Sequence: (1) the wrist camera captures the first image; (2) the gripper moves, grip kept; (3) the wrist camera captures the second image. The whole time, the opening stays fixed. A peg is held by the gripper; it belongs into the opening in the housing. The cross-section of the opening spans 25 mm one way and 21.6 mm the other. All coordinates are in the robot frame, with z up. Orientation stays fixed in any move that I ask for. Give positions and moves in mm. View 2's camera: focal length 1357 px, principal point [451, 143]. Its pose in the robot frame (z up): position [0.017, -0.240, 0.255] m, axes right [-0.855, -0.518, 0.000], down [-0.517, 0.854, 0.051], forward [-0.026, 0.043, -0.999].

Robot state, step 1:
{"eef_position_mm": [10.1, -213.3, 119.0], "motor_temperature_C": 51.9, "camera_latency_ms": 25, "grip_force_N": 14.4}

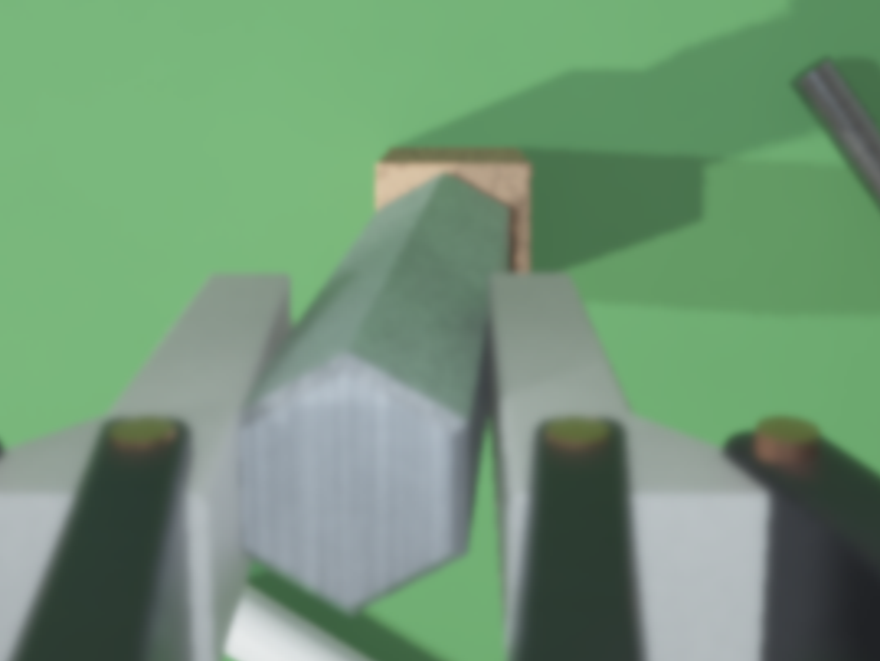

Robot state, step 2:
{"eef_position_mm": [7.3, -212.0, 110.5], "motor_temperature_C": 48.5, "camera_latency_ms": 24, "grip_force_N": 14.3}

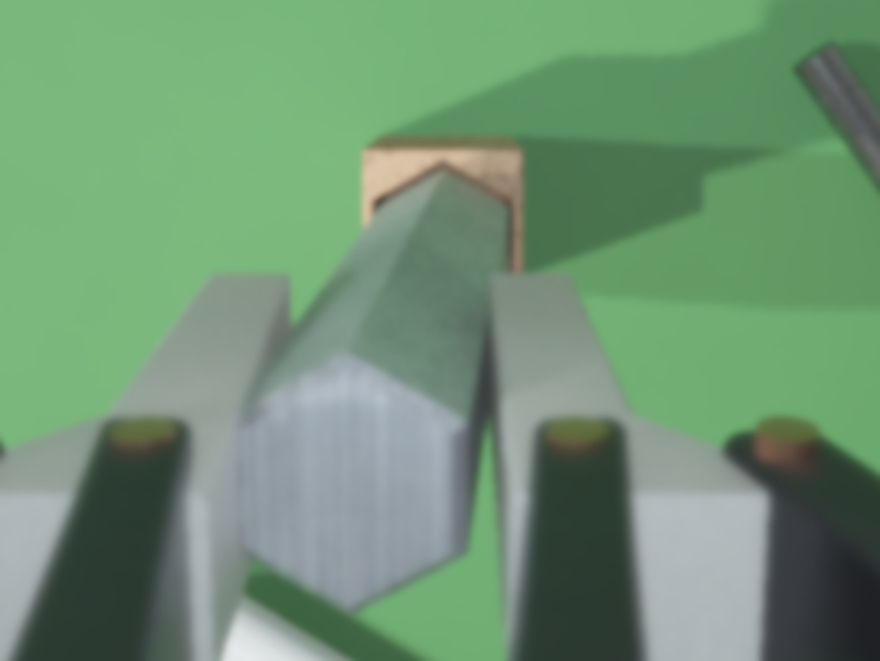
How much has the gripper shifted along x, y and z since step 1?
[-2.8, 1.3, -8.5]
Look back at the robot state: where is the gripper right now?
[7.3, -212.0, 110.5]
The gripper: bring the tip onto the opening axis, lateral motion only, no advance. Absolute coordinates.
[7.5, -211.8, 110.5]
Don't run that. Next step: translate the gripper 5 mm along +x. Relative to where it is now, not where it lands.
[5.0, 0.0, 0.0]
